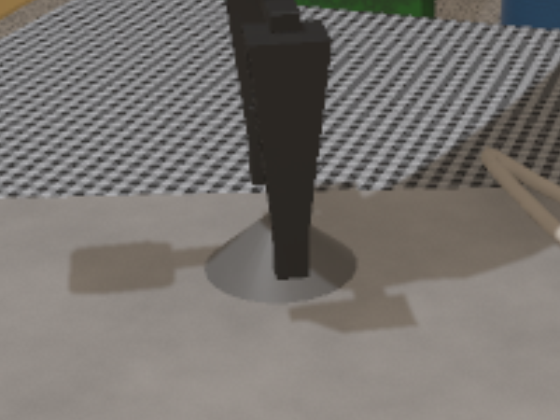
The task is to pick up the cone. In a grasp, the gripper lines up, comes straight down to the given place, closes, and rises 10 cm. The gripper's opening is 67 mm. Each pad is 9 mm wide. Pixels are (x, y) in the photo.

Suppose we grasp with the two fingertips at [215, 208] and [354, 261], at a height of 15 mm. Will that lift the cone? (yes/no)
no
